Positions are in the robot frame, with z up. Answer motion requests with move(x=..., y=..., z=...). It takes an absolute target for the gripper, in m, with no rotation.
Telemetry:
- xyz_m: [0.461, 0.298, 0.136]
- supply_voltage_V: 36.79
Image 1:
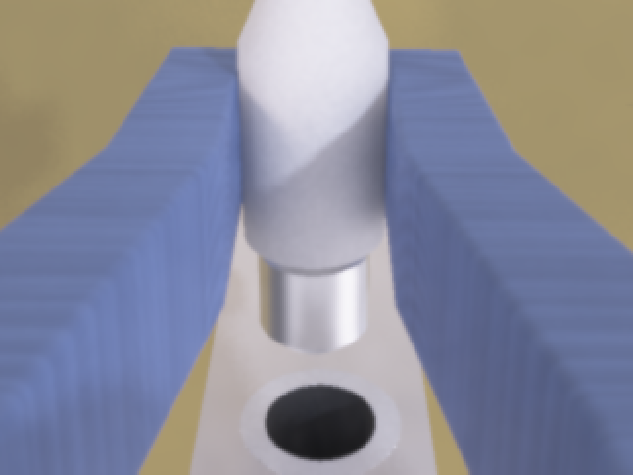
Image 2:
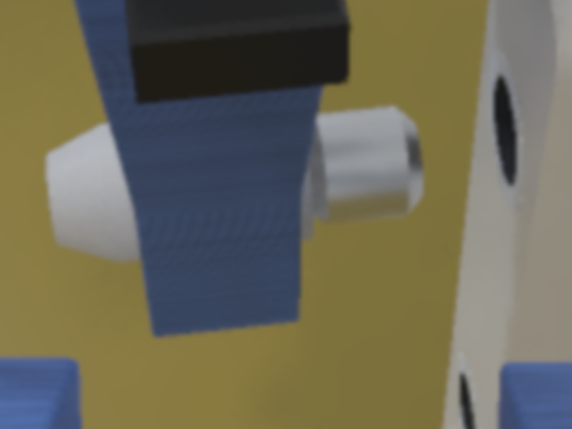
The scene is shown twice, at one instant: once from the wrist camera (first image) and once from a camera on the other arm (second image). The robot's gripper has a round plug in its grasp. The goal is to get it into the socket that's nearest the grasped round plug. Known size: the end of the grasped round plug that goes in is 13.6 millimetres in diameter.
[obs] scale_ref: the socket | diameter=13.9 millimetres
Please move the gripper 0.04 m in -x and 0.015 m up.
move(x=0.421, y=0.298, z=0.151)
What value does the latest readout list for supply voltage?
36.79 V
